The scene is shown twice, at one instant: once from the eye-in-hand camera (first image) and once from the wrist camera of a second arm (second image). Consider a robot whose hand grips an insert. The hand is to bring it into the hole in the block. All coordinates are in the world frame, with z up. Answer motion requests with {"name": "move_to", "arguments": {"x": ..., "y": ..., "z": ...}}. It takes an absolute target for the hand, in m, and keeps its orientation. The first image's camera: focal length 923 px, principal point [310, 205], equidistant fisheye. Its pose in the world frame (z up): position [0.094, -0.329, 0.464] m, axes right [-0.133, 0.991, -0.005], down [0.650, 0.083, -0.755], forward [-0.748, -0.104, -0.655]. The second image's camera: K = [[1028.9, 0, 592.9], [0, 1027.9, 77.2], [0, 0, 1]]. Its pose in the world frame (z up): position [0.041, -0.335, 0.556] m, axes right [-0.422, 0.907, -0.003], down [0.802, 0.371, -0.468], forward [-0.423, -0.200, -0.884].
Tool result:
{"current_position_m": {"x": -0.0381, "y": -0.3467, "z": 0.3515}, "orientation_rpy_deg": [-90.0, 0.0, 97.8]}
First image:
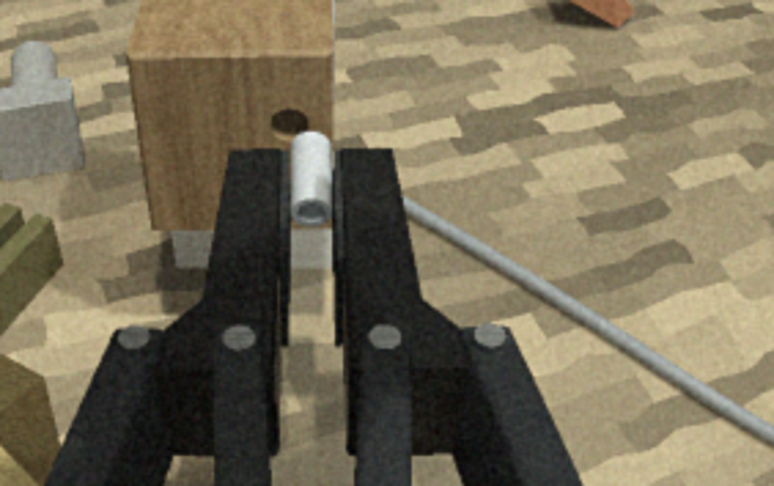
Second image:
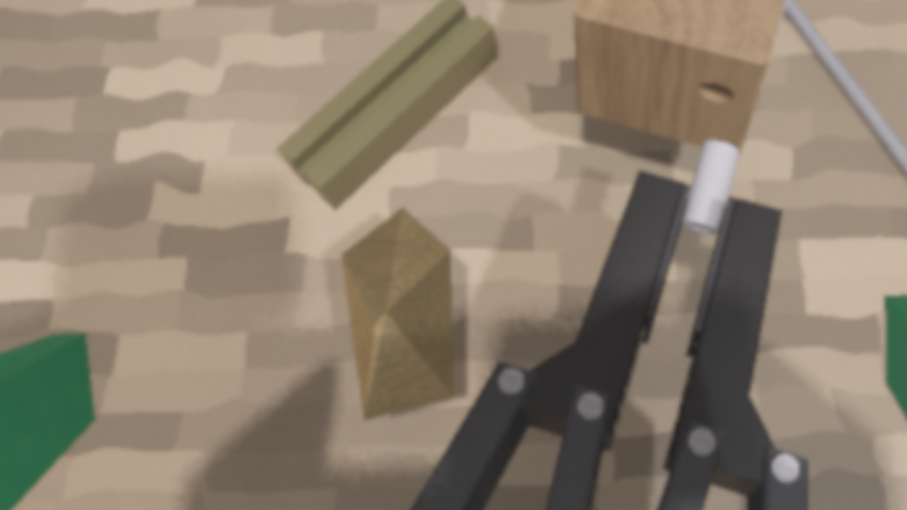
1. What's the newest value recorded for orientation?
[-90.0, 0.0, 97.8]

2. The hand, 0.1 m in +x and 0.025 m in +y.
{"name": "move_to", "arguments": {"x": 0.0619, "y": -0.3217, "z": 0.3515}}

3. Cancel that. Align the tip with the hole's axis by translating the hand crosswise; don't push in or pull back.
{"name": "move_to", "arguments": {"x": -0.0375, "y": -0.3513, "z": 0.3449}}
